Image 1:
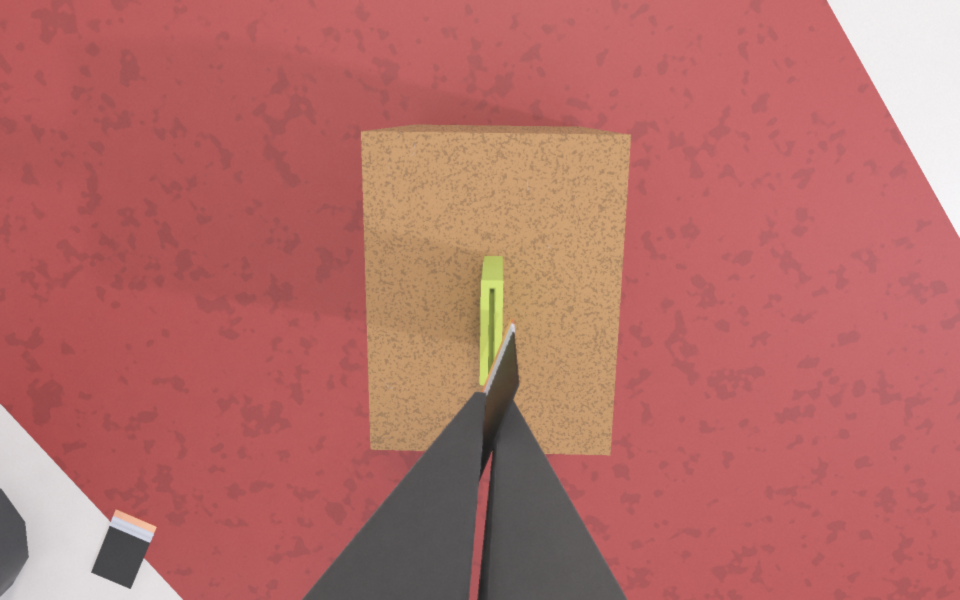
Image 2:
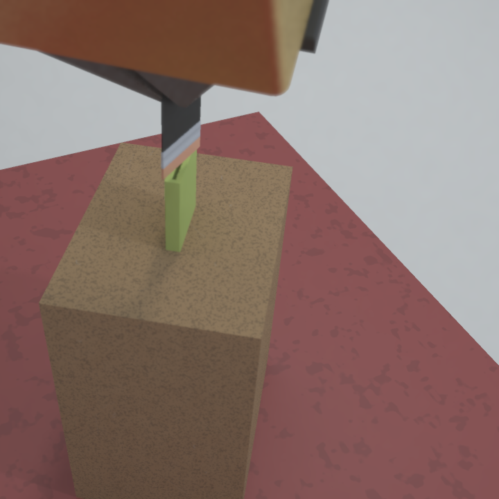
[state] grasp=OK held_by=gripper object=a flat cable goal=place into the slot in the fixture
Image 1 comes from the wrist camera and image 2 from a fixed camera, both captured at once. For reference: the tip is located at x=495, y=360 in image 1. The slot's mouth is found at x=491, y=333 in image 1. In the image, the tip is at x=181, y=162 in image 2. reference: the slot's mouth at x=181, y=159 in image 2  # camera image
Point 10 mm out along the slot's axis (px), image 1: x=490, y=347
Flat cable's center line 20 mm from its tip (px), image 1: x=496, y=392
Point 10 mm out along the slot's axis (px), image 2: x=181, y=133
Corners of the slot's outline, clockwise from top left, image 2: x=186, y=140, x=190, y=140, x=175, y=179, x=171, y=178
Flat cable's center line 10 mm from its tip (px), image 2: x=181, y=135
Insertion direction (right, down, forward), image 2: [-0.06, 0.74, 0.67]
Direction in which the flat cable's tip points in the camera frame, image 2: [-0.07, 0.73, 0.68]
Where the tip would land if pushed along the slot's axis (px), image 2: x=181, y=169
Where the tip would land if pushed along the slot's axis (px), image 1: x=495, y=356
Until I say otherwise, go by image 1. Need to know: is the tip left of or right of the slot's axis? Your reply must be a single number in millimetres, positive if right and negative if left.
1.3
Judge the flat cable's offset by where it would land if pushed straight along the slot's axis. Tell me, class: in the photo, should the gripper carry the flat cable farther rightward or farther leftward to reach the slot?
It should carry it farther leftward.
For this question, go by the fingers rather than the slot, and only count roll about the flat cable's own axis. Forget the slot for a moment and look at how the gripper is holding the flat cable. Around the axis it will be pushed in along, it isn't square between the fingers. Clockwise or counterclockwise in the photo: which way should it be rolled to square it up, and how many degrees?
counterclockwise, 13 degrees
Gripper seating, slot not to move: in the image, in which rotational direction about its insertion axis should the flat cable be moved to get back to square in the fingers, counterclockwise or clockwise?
Counterclockwise
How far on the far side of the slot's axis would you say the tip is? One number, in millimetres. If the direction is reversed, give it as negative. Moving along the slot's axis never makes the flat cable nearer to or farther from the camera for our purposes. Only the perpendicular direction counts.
5.5
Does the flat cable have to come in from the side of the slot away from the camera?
Yes
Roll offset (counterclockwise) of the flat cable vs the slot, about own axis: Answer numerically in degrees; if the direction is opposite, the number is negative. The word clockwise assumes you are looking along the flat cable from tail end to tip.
-20
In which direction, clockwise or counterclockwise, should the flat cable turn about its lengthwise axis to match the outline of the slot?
Counterclockwise
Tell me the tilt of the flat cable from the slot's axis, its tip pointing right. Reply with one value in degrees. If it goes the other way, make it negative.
-1
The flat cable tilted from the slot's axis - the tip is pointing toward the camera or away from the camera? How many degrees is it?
0 deg
